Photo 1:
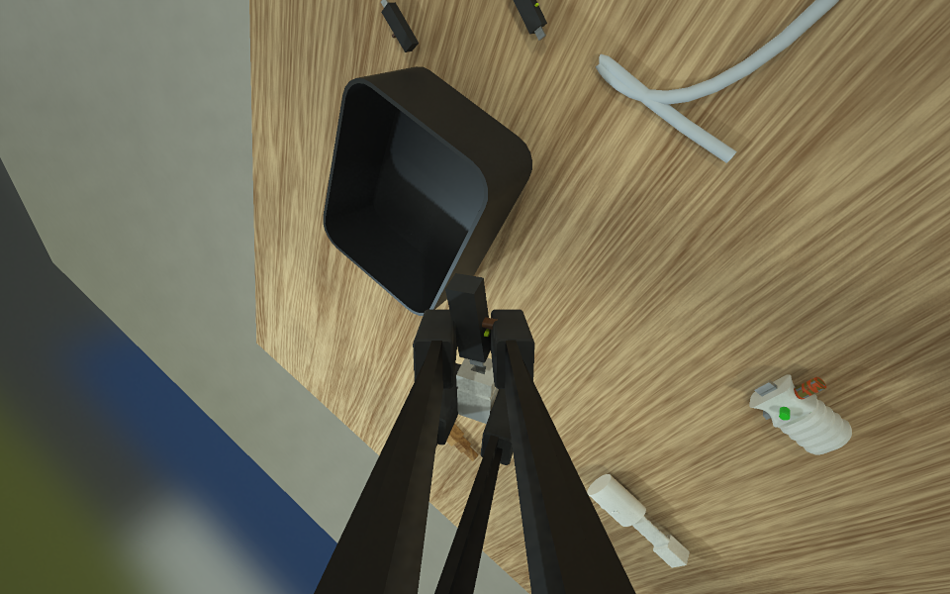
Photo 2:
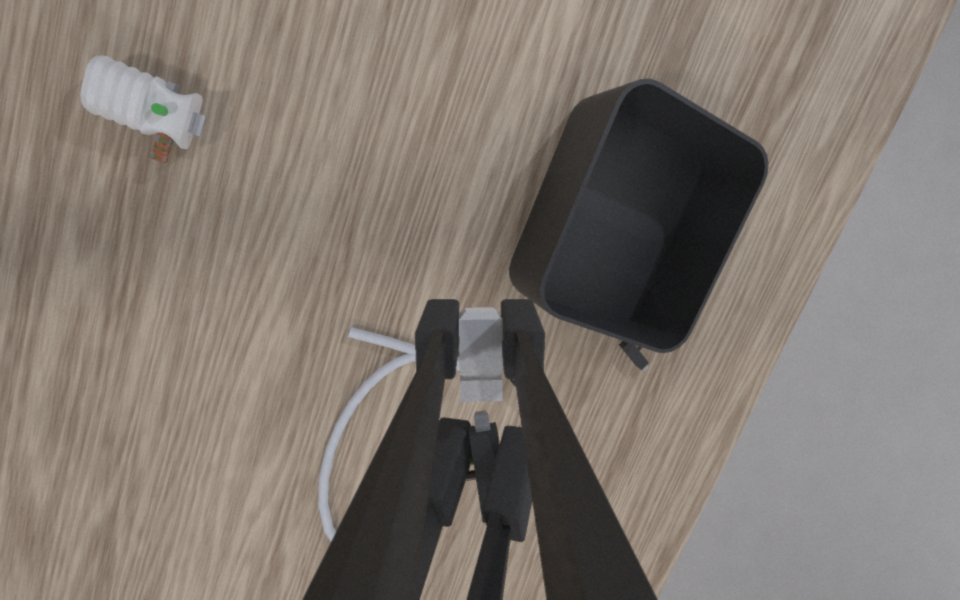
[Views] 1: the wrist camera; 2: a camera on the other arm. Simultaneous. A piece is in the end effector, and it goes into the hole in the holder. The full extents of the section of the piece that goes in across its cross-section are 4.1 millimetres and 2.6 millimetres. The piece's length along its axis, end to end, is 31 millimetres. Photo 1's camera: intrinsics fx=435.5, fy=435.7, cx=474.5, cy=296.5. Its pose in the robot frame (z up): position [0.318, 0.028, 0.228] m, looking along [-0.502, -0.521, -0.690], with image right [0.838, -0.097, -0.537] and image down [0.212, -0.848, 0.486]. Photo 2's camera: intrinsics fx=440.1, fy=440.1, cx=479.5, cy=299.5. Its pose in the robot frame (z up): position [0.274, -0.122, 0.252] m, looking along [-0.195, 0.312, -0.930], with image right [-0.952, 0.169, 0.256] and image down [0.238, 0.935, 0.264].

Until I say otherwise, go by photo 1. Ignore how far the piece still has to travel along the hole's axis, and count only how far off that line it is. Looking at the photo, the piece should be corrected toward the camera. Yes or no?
No

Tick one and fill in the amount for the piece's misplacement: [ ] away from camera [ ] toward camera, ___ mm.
Toward camera, 1.2 mm

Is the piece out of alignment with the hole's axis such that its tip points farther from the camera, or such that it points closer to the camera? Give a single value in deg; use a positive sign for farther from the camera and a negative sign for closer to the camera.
-3

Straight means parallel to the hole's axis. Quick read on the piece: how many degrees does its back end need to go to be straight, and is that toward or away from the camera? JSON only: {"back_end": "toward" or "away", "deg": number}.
{"back_end": "toward", "deg": 3}

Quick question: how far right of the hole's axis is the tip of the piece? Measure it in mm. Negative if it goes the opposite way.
-0.4

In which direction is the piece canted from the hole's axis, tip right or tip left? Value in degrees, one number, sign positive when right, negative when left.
7

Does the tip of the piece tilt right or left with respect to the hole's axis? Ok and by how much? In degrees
7 degrees right

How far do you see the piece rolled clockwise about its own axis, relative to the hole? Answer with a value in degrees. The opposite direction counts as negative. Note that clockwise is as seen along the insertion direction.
1

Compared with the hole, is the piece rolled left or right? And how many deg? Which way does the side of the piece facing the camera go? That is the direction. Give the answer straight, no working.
1 degree left
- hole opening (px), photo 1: (479, 368)
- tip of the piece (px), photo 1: (478, 362)
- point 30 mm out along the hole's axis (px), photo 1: (480, 298)
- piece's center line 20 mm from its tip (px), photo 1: (469, 313)
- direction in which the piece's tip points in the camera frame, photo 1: [0.12, 0.75, 0.65]
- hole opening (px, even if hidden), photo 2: (480, 395)
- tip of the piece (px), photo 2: (480, 412)
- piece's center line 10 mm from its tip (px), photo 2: (485, 446)
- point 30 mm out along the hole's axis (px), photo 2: (481, 495)
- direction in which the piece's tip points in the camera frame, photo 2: [-0.14, -0.98, -0.15]
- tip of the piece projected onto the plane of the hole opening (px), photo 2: (480, 396)
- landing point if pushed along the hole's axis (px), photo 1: (477, 371)
